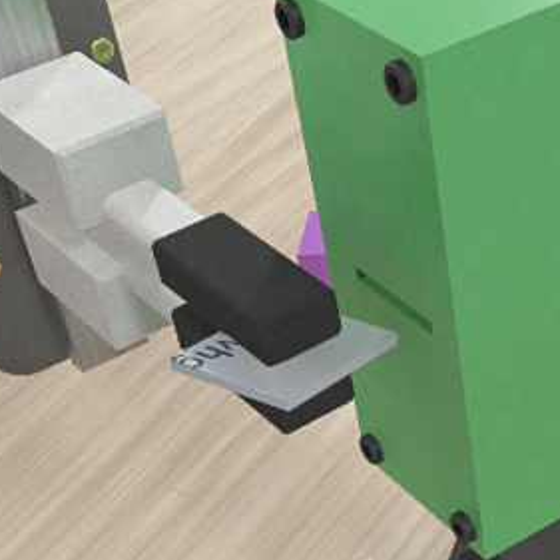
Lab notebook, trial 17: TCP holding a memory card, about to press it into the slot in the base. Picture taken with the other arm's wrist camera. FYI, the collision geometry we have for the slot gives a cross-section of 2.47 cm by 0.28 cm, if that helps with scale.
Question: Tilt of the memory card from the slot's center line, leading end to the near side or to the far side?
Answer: Far side
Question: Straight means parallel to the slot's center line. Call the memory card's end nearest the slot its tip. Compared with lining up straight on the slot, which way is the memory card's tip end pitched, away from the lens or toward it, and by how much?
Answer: Away from the lens, 27°
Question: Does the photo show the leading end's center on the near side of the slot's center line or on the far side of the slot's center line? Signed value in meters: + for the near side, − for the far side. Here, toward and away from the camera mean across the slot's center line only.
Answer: -0.002
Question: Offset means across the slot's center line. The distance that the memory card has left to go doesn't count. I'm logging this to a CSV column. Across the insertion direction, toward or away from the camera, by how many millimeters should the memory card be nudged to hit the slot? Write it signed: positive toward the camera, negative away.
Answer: 2
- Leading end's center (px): (340, 320)
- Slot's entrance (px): (393, 300)
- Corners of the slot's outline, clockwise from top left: (355, 266), (431, 322), (433, 335), (357, 279)
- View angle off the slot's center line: 66°
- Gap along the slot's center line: 0.010 m
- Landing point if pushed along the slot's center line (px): (388, 297)
